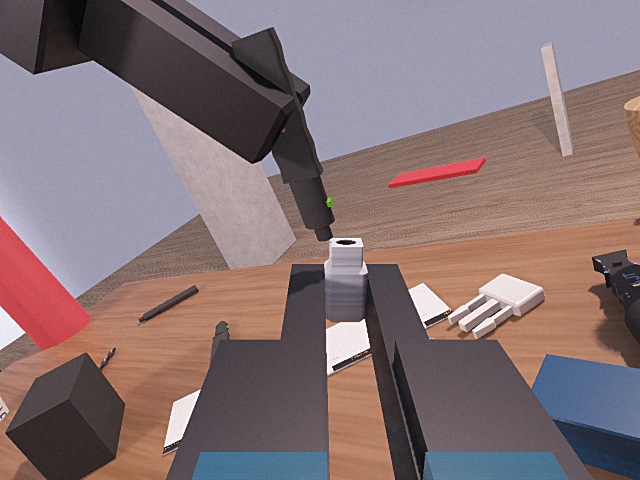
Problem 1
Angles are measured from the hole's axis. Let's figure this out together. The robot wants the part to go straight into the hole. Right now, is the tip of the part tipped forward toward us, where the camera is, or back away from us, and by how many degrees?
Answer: Back away from us, 9 degrees.
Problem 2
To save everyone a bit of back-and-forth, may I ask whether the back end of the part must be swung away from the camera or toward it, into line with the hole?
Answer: Away
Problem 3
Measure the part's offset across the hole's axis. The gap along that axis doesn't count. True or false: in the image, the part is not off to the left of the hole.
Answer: False
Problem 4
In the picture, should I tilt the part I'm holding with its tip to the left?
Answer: Yes
